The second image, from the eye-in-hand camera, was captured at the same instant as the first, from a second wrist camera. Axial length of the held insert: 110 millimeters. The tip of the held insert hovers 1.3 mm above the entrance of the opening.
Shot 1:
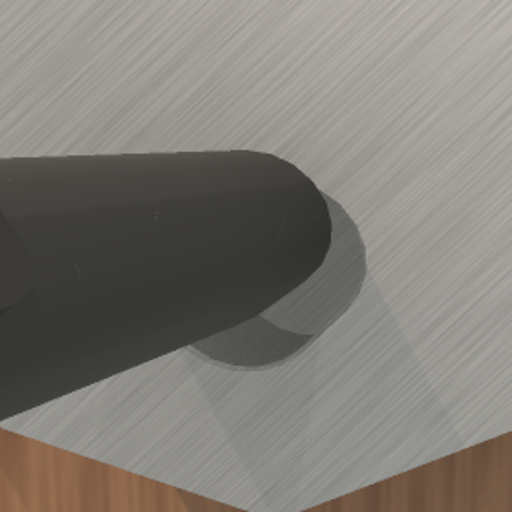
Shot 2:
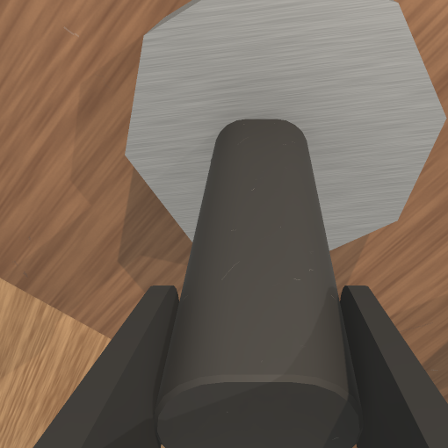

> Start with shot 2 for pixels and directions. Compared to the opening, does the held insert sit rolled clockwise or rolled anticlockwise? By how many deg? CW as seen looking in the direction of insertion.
clockwise, 7°

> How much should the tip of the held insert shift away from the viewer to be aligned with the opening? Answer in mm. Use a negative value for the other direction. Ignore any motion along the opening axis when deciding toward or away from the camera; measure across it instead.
7.3

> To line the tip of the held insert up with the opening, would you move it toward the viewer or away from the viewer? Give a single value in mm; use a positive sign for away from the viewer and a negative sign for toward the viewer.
7.3
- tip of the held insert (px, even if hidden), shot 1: (231, 240)
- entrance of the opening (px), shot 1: (261, 276)
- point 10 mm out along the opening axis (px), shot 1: (234, 284)
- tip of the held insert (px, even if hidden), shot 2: (261, 149)
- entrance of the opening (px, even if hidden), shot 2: (258, 165)
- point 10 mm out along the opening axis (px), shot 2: (258, 177)
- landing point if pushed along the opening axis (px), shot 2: (261, 147)
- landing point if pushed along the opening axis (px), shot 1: (235, 239)

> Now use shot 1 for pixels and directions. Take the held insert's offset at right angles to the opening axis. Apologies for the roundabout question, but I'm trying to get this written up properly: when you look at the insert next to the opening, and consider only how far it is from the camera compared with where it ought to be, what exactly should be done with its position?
Move it closer to the camera

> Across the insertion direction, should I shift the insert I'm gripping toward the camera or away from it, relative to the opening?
I should shift it toward the camera.
